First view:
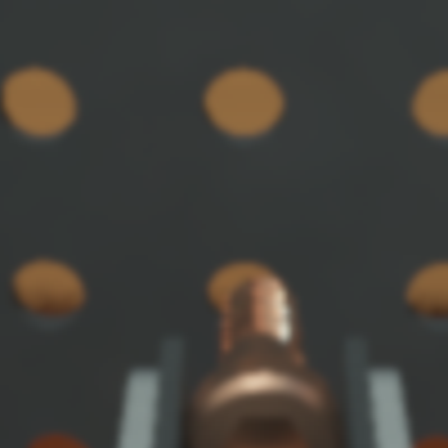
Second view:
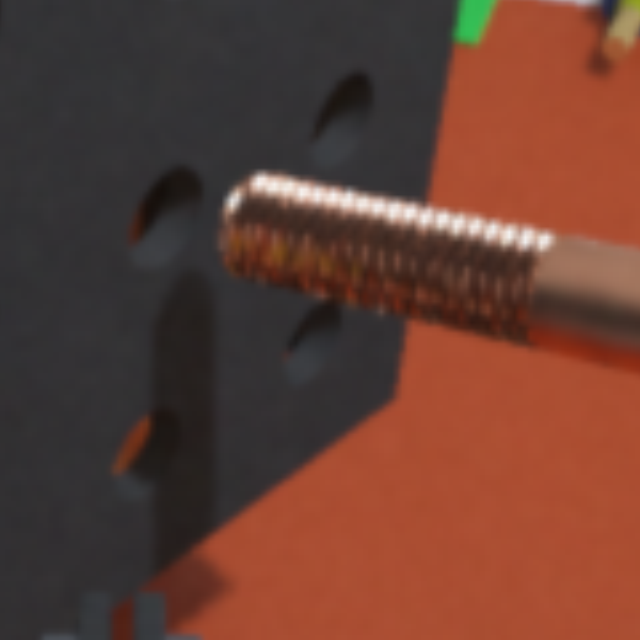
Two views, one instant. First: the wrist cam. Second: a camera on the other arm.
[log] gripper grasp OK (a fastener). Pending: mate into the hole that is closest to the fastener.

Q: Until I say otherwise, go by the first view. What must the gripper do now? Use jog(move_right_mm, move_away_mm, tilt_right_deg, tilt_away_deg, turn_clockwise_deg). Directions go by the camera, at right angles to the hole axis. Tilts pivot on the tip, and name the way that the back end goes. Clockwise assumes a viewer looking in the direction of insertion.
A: jog(-1.7, 1.5, -1, 13, 0)
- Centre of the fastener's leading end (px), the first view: (259, 311)
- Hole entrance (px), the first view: (245, 298)
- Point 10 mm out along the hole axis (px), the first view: (242, 338)
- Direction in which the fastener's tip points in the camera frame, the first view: [-0.01, -0.08, 1.00]
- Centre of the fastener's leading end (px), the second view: (249, 226)
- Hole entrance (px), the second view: (166, 218)
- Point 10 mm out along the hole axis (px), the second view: (272, 271)
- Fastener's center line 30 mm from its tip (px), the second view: (627, 309)
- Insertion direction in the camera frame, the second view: [-0.75, -0.39, 0.53]
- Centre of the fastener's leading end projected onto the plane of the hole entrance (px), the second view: (182, 193)
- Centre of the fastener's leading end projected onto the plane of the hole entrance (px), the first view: (260, 286)
